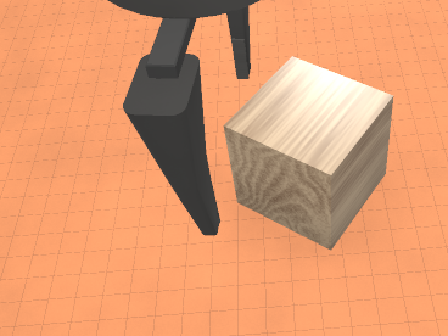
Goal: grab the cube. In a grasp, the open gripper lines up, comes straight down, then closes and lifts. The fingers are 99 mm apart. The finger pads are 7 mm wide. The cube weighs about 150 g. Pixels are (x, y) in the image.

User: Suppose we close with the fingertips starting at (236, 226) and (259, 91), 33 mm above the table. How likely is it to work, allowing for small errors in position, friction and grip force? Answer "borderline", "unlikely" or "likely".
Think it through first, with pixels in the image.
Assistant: Way in: clear.
The fingers overlap it by 30 mm from their tips.
They meet a corner or a slope.
That's too steep for friction to hold.
Answer: unlikely
